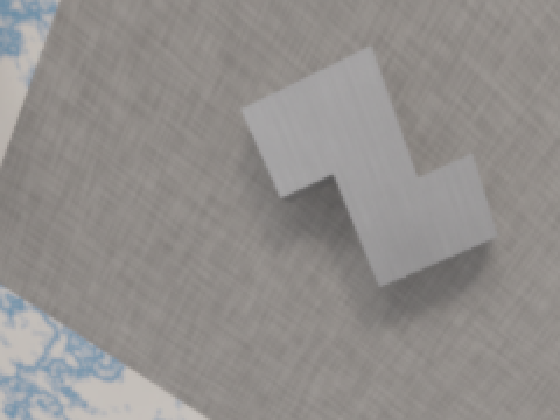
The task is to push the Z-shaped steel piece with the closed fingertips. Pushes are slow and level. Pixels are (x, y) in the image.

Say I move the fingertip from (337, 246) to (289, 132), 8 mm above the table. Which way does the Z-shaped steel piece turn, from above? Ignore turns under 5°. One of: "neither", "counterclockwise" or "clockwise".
clockwise
